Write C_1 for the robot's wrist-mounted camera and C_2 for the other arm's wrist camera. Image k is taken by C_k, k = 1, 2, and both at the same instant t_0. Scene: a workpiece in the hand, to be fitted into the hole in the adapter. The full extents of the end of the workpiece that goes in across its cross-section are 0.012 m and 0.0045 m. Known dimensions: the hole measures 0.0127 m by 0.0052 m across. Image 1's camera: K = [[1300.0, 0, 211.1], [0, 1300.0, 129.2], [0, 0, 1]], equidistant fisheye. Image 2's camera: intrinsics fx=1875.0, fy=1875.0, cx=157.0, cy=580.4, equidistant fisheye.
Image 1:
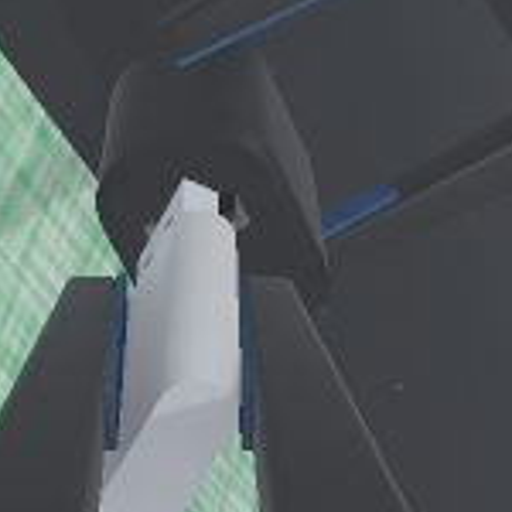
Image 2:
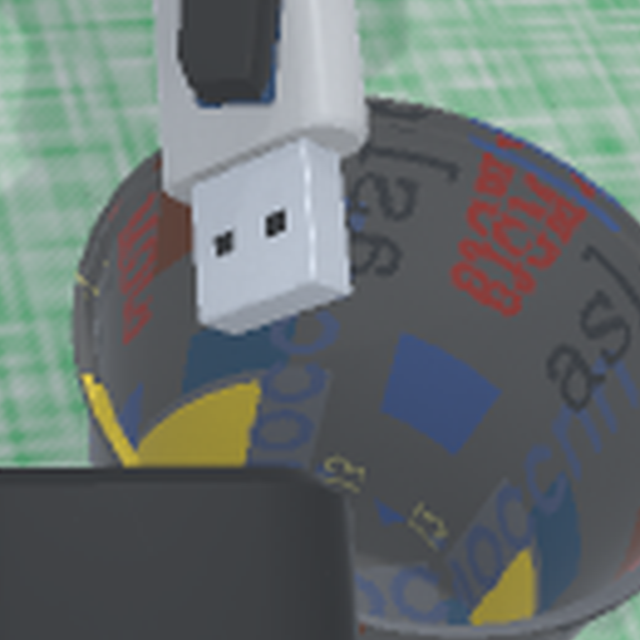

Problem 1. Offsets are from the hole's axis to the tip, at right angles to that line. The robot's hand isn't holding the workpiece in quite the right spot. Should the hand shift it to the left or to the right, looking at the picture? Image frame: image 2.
It should shift it to the left.
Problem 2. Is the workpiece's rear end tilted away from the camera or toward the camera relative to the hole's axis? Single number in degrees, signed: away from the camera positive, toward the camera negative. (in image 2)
0
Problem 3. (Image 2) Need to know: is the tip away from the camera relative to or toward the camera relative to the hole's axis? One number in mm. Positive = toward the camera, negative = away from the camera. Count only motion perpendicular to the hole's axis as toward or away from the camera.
0.1
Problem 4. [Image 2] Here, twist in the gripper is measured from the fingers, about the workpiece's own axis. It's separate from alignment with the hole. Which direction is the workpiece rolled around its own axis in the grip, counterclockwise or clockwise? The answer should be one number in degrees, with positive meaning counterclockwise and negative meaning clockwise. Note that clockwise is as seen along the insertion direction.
-26
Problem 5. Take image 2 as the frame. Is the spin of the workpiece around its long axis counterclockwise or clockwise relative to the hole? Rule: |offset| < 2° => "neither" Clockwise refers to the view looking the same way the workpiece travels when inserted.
counterclockwise
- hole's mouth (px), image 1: (197, 225)
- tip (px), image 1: (178, 226)
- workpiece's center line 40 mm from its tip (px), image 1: (168, 445)
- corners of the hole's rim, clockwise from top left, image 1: (143, 227), (234, 191), (251, 224), (160, 259)
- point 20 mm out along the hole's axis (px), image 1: (196, 309)
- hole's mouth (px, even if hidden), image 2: (175, 505)
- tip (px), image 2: (274, 309)
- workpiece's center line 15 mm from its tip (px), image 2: (261, 134)
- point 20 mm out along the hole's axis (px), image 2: (163, 256)
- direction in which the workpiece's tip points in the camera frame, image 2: [0.05, 0.98, -0.21]
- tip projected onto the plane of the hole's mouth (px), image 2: (286, 498)
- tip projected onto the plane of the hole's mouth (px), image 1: (180, 169)
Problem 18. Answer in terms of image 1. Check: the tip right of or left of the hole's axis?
left
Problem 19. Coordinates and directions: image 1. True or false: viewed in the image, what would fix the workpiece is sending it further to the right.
True
